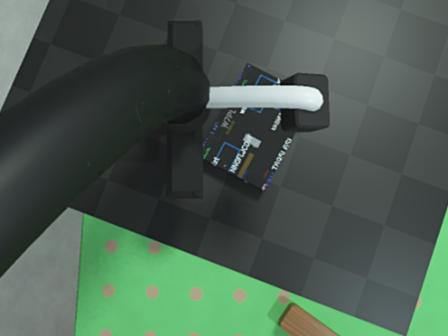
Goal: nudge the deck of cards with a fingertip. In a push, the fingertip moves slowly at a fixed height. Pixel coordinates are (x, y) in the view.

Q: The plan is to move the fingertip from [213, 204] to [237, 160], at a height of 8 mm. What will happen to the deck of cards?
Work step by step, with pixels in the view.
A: In the view, it goes mostly up.
The center of mass is at [255, 127].
The push's line passes through the center of mass.
Pushing up, through the center of mass, slides it with almost no turn.
Answer: It slides along with almost no turn.
